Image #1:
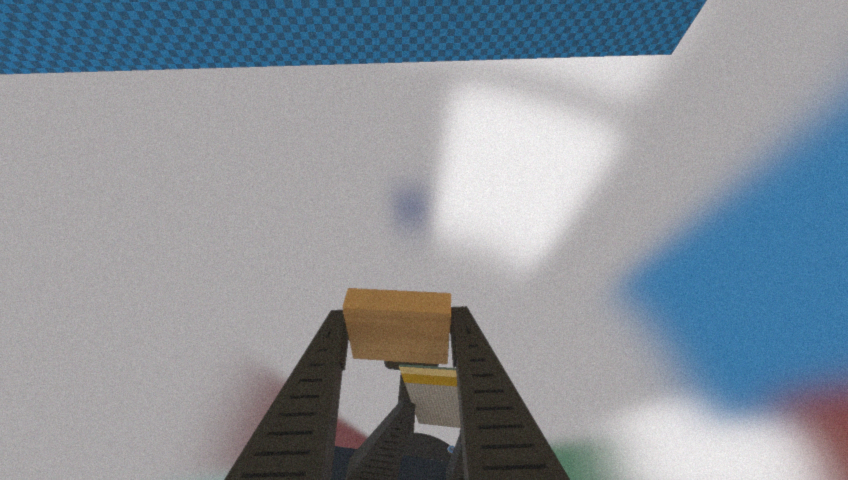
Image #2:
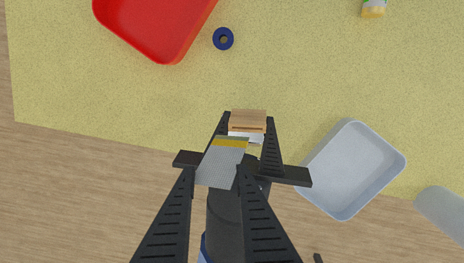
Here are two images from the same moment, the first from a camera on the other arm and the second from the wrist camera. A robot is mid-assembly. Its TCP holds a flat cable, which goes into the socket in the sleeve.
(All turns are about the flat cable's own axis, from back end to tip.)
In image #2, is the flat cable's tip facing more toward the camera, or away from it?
Away

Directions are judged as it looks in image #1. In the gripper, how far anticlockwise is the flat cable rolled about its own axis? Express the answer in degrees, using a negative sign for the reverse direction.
-10

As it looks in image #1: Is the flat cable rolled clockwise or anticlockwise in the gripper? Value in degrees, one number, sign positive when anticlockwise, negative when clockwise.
-10

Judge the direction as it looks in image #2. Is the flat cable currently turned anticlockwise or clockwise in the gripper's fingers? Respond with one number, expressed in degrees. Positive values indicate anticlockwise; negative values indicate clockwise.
+10

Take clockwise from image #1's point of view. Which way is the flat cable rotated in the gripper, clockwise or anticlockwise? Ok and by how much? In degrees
10° clockwise
